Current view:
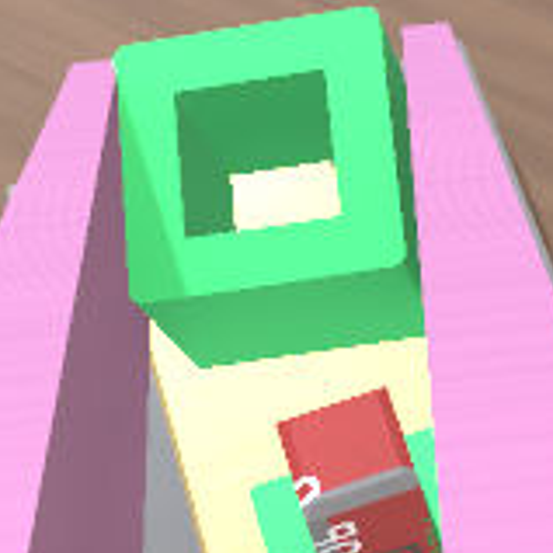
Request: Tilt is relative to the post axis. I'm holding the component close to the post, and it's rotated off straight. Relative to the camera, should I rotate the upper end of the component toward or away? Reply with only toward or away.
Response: away
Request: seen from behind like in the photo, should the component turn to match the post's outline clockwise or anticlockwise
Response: anticlockwise
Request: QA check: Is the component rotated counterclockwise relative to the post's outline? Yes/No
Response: No
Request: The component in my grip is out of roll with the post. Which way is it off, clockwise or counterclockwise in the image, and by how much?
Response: Clockwise, by 12.8°.
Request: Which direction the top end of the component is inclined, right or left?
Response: It is inclined to the left.
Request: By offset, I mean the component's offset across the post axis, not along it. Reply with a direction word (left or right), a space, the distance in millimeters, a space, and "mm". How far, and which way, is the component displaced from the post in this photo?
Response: right 2 mm
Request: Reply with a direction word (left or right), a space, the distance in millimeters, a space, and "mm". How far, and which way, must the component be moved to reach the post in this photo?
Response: left 2 mm
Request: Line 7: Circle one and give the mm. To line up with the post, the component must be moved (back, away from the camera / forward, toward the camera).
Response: Forward, toward the camera, 7 mm
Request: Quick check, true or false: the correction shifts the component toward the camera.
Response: True
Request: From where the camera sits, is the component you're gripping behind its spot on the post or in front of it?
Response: Behind
